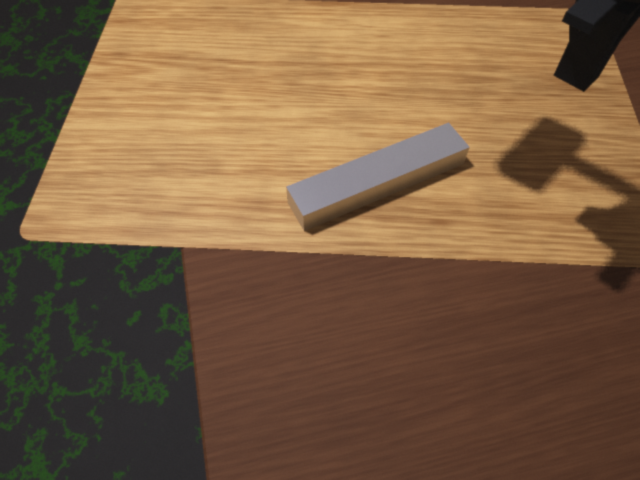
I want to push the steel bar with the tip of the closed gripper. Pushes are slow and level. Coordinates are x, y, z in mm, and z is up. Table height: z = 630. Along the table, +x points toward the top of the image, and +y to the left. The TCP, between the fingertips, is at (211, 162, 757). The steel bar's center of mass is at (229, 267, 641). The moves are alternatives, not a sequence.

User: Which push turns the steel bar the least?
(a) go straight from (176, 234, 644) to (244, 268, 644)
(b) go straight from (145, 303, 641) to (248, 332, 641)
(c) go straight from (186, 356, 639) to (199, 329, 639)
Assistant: (c)
